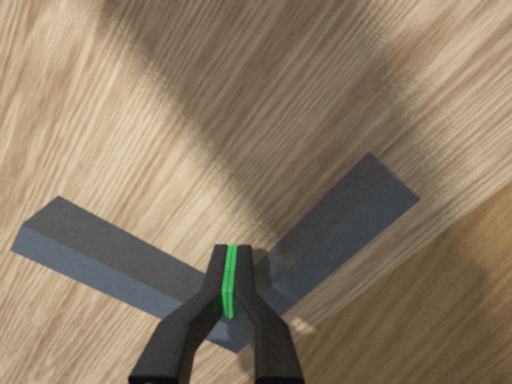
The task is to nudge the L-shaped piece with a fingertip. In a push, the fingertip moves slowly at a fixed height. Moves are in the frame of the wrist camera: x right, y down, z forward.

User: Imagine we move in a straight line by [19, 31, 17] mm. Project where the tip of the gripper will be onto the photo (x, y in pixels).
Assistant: [270, 306]

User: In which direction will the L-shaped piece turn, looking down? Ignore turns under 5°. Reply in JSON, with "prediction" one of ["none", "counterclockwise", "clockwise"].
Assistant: {"prediction": "clockwise"}
